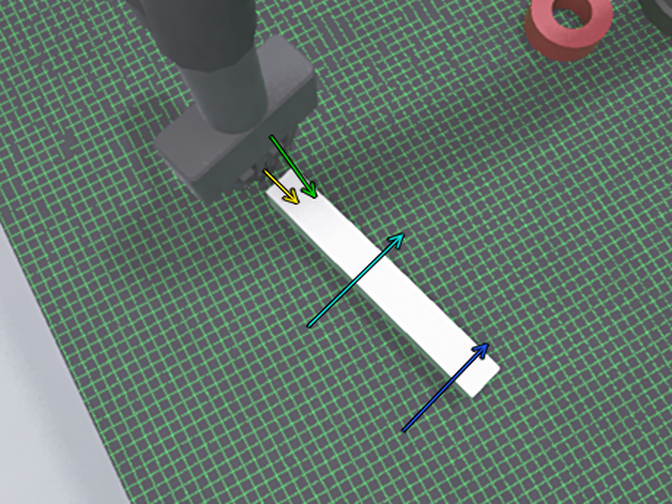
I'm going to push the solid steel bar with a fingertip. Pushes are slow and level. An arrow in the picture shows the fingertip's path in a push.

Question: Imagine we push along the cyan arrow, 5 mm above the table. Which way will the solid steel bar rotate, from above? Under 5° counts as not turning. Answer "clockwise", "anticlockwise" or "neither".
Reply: clockwise
